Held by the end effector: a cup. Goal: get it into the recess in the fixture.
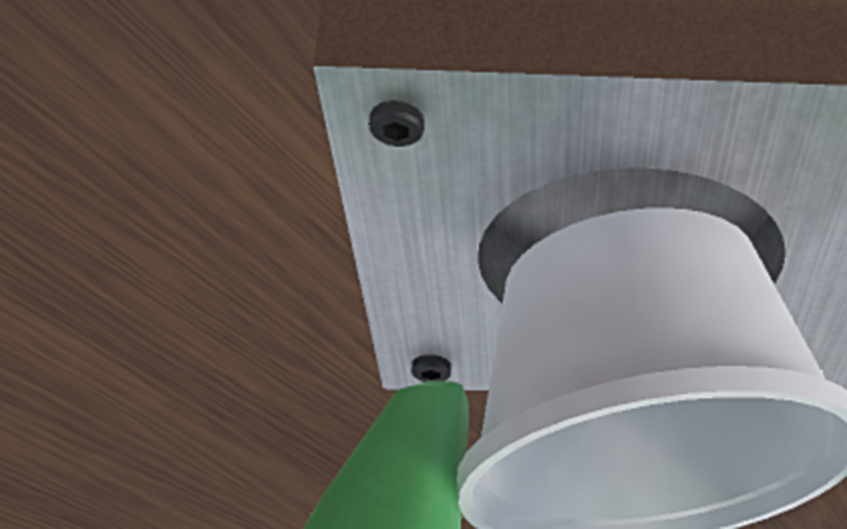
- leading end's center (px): [630, 278]
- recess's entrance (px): [631, 264]
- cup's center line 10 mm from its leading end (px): [647, 377]
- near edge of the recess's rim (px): [629, 168]
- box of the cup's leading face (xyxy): [506, 208, 754, 338]
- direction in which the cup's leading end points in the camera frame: [-0.15, -0.90, 0.41]
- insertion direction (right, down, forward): [-0.02, -0.88, 0.47]
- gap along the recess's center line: 1.7 mm
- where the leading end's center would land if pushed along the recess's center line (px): [630, 262]

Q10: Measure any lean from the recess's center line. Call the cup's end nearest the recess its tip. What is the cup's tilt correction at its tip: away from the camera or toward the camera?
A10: The tip needs 3° away from the camera.

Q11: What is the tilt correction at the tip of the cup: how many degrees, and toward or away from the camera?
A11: 3° away from the camera

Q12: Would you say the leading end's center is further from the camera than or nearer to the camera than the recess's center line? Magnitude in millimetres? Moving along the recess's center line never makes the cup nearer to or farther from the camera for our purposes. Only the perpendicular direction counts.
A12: 0.2 mm nearer

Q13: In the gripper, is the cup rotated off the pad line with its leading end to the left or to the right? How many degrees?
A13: 9° left

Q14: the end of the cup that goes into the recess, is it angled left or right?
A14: left

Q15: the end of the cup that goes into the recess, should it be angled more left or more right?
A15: right
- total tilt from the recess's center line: 8°
